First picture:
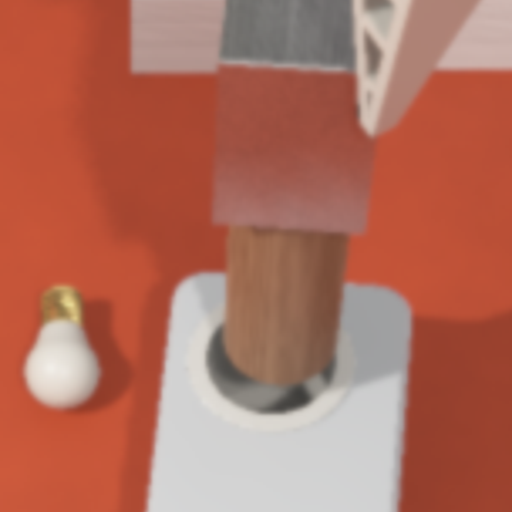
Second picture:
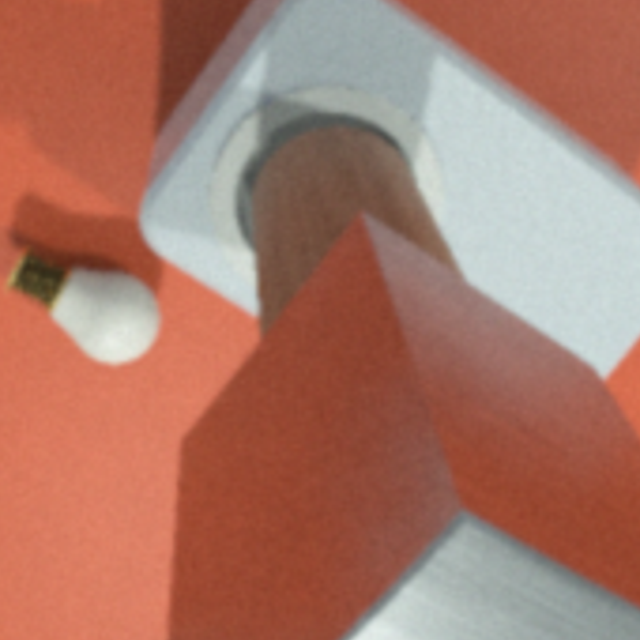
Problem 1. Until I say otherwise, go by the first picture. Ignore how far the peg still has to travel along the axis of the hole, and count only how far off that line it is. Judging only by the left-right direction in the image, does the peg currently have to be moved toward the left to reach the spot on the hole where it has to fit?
Yes
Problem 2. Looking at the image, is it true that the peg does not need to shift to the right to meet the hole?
Yes
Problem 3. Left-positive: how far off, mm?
-2.1 mm
